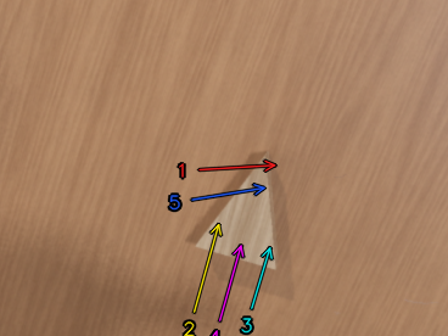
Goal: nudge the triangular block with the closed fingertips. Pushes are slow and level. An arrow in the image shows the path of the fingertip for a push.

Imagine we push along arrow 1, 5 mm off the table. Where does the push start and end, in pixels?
From (199, 169) to (274, 165)

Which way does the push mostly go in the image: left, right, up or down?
right

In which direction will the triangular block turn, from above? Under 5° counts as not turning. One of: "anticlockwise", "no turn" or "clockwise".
clockwise
